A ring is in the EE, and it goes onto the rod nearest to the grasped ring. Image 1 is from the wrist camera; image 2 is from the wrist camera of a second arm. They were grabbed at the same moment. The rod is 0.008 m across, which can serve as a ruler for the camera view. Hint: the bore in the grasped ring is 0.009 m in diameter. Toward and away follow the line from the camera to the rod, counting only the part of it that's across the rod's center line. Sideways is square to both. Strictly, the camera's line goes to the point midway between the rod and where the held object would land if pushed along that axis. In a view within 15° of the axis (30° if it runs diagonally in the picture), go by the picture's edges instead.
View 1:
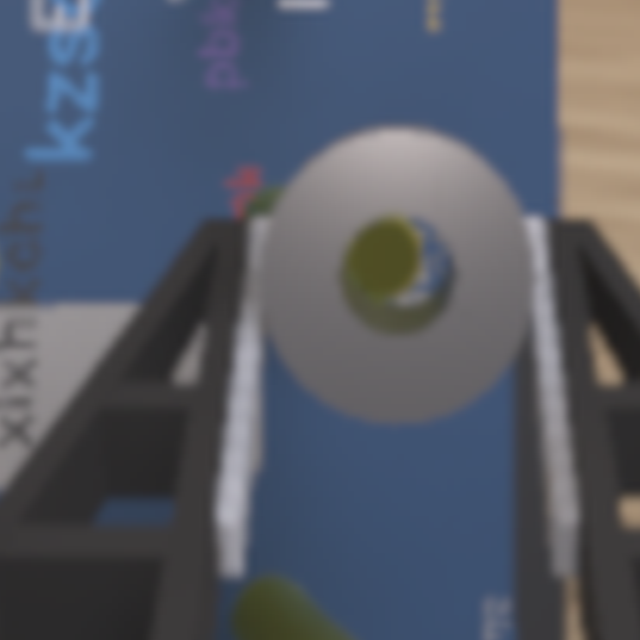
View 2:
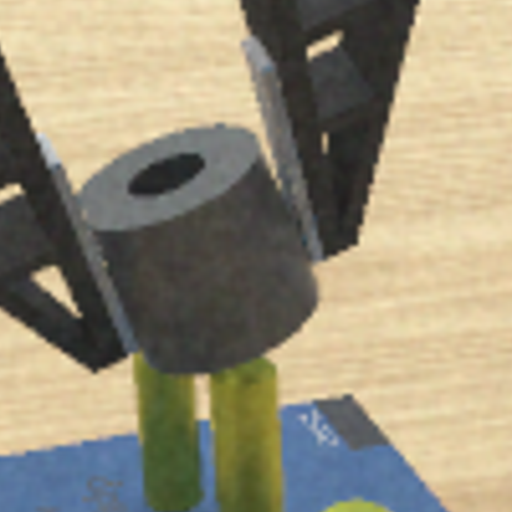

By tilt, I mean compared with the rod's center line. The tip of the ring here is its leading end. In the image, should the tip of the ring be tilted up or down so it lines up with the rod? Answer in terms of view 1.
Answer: down
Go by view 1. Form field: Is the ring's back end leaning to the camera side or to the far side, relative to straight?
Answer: The back end leans 18.1° to the camera side.
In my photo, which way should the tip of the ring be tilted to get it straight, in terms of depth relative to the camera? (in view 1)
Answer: Toward the camera
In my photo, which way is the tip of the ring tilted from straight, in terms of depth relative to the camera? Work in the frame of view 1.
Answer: Away from the camera
